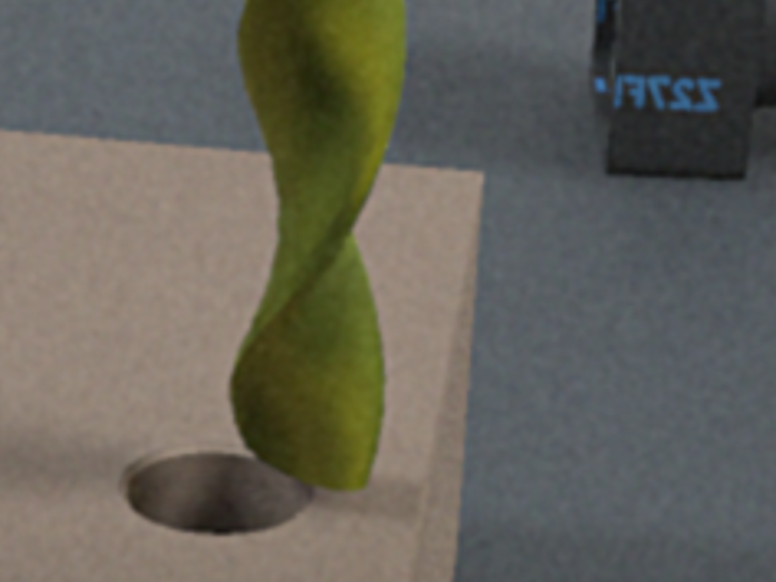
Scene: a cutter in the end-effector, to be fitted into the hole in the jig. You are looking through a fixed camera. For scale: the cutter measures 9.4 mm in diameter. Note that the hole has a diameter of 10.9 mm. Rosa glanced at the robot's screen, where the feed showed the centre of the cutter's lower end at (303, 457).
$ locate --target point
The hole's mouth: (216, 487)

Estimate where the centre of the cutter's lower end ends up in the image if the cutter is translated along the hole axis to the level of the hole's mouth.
(302, 489)
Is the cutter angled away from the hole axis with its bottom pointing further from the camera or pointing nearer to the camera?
further
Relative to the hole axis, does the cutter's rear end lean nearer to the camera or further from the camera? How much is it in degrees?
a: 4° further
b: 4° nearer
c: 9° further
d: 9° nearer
d
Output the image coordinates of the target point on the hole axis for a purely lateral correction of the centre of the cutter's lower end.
(217, 456)
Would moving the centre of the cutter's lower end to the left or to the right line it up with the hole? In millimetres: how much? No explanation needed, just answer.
left, 5.2 mm
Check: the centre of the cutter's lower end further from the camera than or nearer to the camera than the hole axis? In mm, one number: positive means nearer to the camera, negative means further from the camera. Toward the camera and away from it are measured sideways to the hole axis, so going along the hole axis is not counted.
-0.2
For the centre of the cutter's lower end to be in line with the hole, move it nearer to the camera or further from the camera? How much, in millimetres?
nearer, 0.2 mm
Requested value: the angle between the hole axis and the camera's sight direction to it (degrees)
62°
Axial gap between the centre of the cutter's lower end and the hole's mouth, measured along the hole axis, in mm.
2.2 mm
